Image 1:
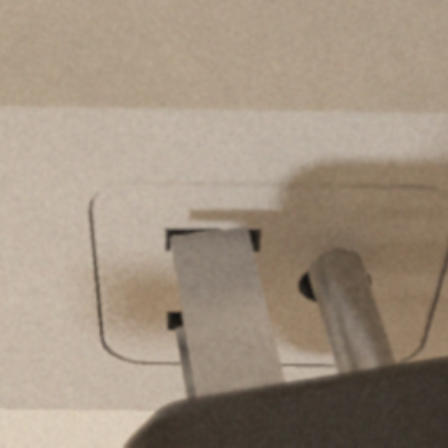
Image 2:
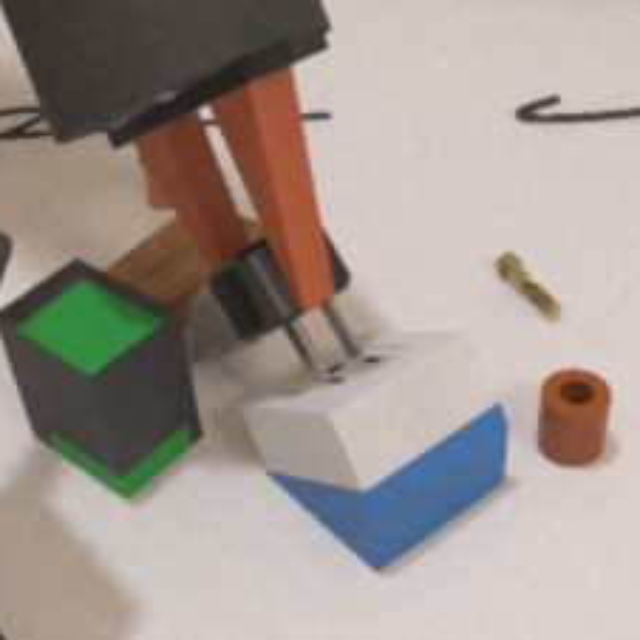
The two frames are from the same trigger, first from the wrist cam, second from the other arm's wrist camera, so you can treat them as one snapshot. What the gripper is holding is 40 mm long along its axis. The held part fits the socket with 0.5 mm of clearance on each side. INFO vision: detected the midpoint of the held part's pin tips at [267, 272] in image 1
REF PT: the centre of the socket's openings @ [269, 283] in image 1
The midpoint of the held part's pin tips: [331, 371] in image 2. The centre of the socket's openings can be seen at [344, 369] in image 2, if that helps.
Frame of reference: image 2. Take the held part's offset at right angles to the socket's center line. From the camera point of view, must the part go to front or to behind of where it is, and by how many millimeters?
To behind, 2.1 mm
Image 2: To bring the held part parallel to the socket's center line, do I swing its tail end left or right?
right
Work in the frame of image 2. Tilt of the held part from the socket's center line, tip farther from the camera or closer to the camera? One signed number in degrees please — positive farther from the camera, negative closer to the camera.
-8
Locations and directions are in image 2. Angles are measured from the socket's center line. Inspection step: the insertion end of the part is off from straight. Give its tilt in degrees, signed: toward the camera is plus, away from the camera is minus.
8°
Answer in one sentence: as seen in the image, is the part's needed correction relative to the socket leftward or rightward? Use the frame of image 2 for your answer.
Its needed correction is rightward.
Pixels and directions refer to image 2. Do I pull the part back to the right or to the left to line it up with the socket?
right
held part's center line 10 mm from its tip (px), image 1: [293, 373]
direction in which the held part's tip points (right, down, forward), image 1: [-0.18, -0.66, 0.73]
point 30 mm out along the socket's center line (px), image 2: [301, 269]
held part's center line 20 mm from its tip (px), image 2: [294, 307]
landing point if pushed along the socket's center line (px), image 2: [333, 376]
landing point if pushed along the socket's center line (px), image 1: [267, 258]
